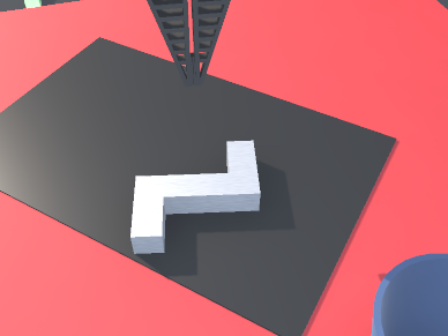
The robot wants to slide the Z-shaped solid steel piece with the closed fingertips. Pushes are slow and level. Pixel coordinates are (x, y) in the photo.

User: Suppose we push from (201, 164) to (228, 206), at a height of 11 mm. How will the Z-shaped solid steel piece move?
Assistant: It slides, and turns clockwise by about 25° (seen from above).
